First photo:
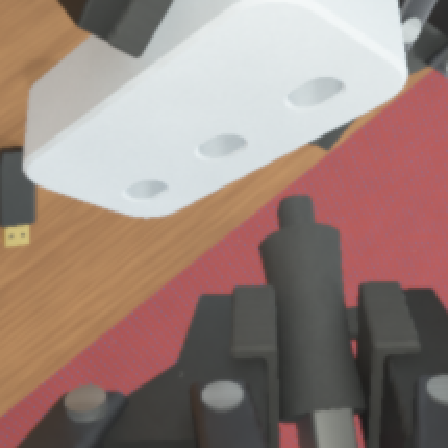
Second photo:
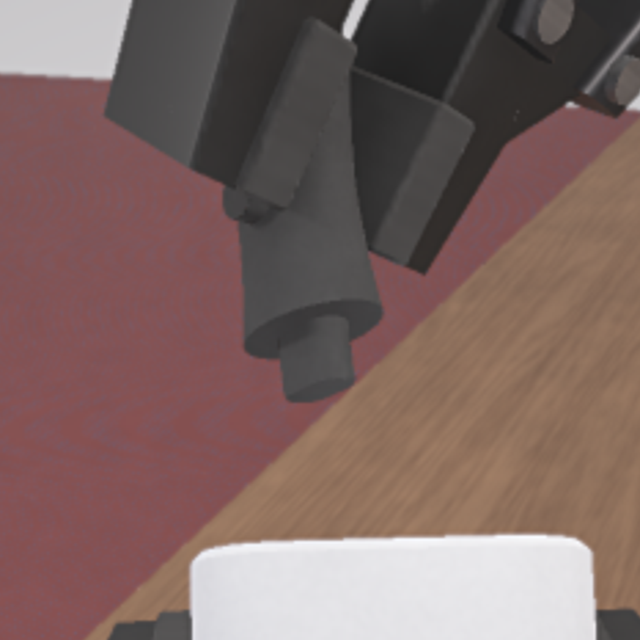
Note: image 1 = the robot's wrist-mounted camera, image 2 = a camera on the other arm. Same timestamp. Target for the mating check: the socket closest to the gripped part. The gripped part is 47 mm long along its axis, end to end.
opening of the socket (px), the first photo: [314, 94]
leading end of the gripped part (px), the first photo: [294, 204]
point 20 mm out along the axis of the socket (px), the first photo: [324, 209]
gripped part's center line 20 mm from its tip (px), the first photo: [311, 333]
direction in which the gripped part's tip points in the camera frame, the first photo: [-0.10, -0.94, 0.33]
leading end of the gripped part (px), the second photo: [319, 391]
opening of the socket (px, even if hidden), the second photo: [316, 560]
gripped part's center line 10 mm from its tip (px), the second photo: [307, 294]
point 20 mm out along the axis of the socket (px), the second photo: [310, 350]
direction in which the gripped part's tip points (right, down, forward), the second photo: [0.12, 0.99, -0.11]
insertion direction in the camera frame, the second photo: [0.02, 0.99, -0.11]
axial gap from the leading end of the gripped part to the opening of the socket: 17 mm
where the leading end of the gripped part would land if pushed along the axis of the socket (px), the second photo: [324, 566]
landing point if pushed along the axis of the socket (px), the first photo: [287, 106]

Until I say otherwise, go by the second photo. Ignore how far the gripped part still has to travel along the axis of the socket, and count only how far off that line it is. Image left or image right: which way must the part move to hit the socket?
Image left

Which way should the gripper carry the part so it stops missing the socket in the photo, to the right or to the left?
It should carry it to the left.

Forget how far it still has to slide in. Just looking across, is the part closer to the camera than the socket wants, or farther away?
farther away

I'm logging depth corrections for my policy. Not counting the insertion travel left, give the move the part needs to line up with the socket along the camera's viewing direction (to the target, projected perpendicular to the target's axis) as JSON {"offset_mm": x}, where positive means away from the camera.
{"offset_mm": -5}

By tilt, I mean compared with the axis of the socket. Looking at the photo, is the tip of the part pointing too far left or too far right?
It's pointing too far right.

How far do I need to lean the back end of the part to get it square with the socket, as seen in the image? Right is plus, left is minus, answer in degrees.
6°

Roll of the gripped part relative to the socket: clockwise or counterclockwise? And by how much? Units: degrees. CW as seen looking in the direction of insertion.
40 degrees counterclockwise

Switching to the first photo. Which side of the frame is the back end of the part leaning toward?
Right

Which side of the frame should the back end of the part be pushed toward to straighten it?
Left
